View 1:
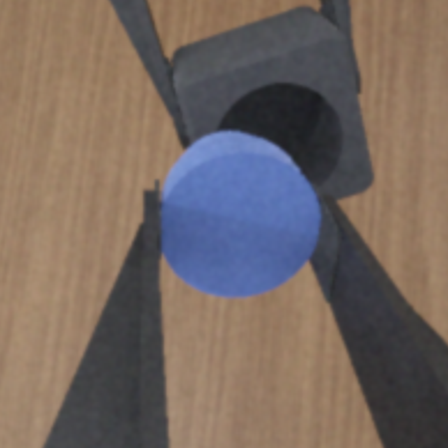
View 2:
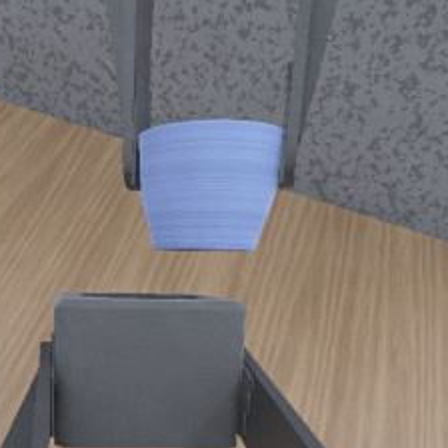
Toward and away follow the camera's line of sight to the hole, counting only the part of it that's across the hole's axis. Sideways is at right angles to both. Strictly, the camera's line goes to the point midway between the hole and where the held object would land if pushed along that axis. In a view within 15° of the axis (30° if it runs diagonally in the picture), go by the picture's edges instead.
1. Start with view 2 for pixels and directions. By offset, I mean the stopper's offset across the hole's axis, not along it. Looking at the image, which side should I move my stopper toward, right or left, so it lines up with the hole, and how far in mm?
Left, 12 mm
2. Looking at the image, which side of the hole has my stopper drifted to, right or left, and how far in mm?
Right, 12 mm
